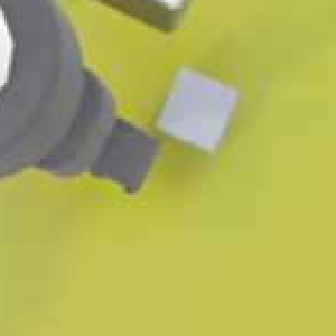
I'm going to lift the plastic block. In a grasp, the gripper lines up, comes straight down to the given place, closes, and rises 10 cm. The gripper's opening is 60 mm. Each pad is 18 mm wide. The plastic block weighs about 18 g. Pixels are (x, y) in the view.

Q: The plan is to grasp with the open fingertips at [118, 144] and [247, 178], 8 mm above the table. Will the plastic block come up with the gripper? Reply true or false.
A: false
